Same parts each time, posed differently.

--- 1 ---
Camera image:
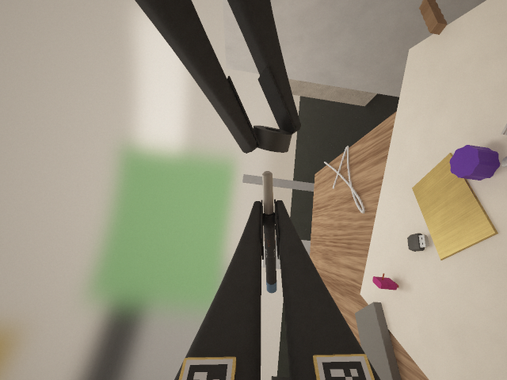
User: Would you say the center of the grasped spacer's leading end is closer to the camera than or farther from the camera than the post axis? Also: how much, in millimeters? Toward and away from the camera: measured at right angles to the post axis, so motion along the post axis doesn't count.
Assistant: 1.7 mm closer
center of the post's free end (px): (267, 172)
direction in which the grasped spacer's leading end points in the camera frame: [-0.20, 0.92, 0.33]
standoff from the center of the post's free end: 17.0 mm

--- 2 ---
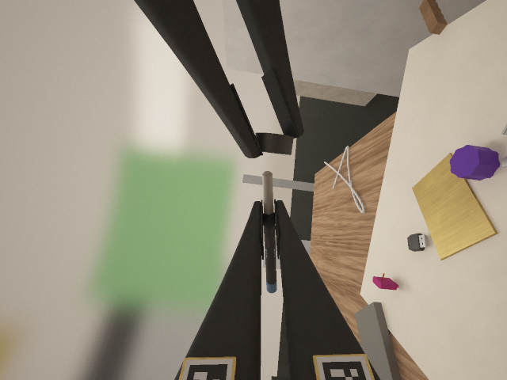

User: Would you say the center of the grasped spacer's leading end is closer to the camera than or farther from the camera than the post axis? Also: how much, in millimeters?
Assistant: 0.8 mm closer
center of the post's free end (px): (267, 172)
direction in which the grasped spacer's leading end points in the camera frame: [-0.12, 0.99, 0.12]
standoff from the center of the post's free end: 13.1 mm

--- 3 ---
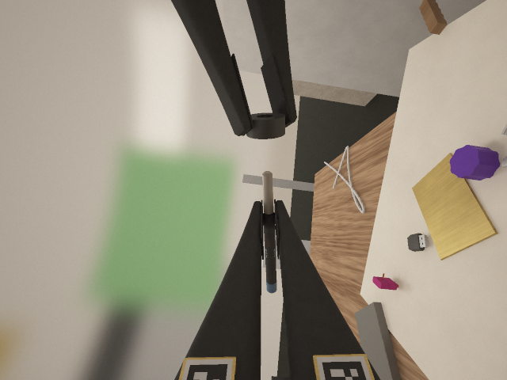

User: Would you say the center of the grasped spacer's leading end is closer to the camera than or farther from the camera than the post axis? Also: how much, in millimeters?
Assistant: 0.0 mm
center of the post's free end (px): (267, 172)
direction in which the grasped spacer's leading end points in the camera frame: [0.04, 0.90, 0.44]
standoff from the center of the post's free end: 24.6 mm

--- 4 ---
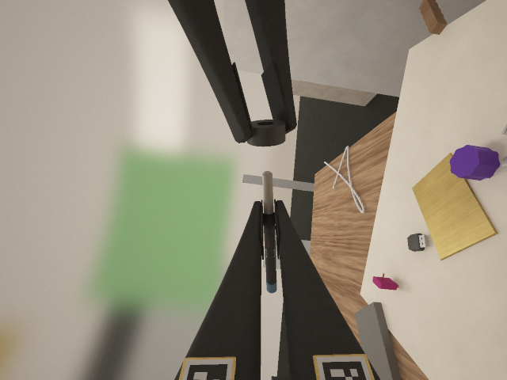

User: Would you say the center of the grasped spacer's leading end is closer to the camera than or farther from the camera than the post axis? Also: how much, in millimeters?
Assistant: 0.2 mm closer
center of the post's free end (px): (267, 172)
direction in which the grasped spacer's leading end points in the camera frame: [0.05, 0.90, 0.43]
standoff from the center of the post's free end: 20.4 mm

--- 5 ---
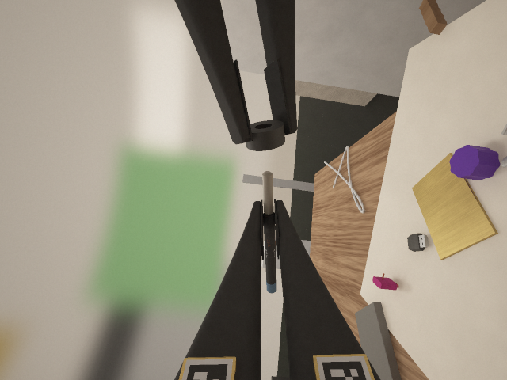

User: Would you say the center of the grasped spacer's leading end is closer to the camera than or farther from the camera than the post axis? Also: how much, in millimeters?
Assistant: 4.0 mm closer
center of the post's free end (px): (267, 172)
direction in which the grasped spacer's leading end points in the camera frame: [0.14, 0.86, 0.48]
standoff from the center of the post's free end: 19.9 mm

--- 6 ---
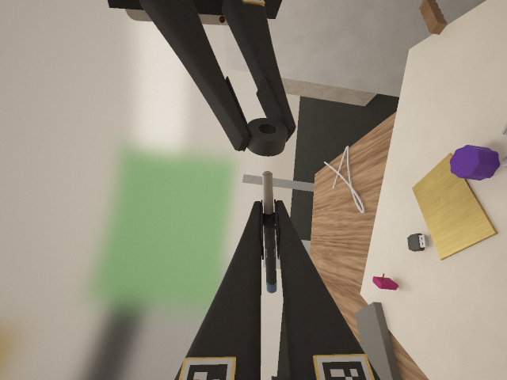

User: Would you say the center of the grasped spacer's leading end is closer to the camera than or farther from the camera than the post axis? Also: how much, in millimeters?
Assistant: 4.5 mm closer
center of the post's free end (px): (267, 172)
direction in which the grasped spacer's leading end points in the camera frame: [-0.11, 0.69, 0.71]
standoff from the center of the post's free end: 19.7 mm

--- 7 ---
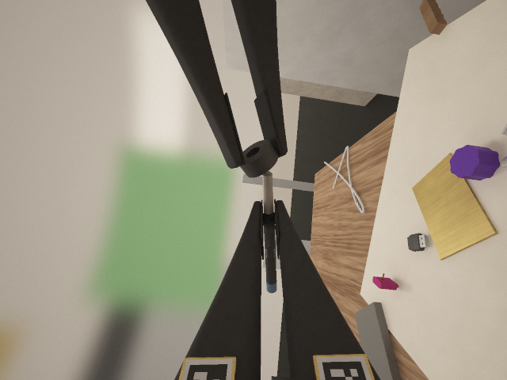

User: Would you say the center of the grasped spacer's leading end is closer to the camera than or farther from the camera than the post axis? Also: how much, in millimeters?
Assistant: 1.9 mm closer
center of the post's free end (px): (267, 172)
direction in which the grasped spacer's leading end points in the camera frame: [0.52, 0.70, 0.49]
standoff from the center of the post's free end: 5.8 mm

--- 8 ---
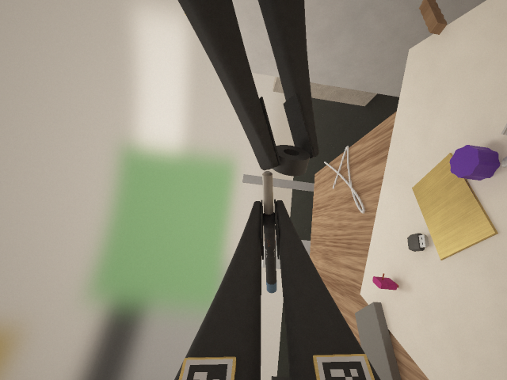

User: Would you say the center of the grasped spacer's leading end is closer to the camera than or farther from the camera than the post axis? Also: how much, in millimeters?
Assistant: 1.3 mm farther
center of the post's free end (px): (267, 172)
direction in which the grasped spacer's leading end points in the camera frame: [-0.15, 0.85, 0.50]
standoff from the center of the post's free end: 2.5 mm
